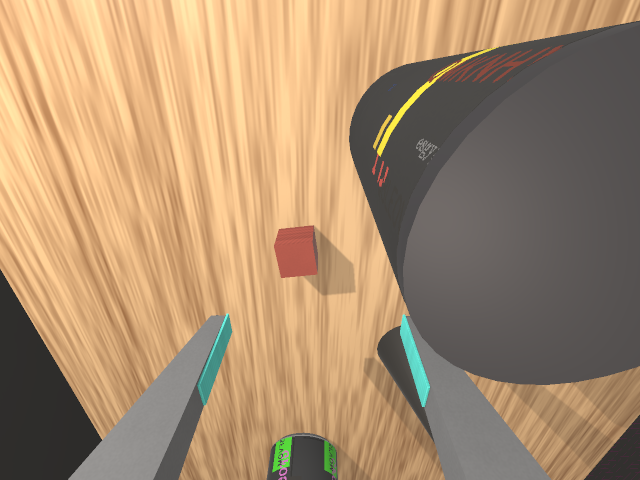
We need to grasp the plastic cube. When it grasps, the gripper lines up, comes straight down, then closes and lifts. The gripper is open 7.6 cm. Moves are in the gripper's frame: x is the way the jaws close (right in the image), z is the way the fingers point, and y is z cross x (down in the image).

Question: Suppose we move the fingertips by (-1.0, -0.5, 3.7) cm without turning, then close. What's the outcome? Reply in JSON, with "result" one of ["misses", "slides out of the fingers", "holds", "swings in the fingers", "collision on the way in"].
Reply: {"result": "misses"}

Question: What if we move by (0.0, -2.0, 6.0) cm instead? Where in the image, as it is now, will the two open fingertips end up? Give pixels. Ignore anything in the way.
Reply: (253, 223) and (382, 224)

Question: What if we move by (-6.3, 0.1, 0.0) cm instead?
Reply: (91, 324) and (259, 325)

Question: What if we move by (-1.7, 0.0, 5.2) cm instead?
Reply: (226, 260) and (353, 261)

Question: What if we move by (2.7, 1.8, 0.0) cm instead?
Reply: (293, 350) and (454, 351)
